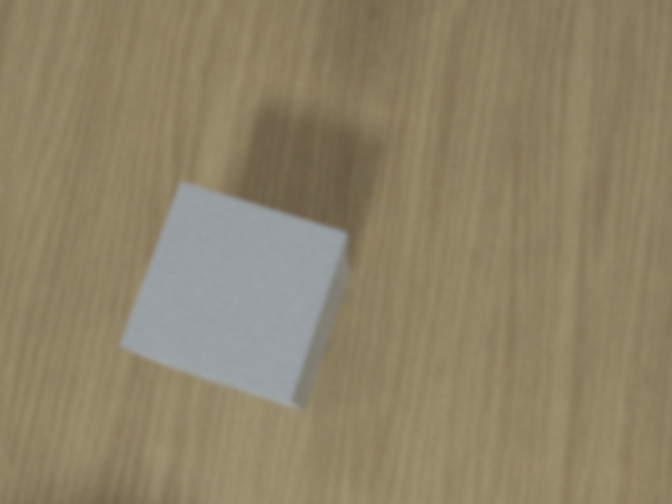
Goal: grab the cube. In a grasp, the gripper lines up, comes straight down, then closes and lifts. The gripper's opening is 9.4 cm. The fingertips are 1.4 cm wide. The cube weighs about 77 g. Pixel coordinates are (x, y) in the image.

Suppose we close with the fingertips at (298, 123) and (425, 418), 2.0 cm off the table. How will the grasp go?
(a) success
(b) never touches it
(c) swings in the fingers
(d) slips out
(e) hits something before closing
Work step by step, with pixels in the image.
Way in: clear.
The fingers overlap it by 2.4 cm from their tips.
They meet a corner or a slope.
That's too steep for friction to hold.
Answer: d
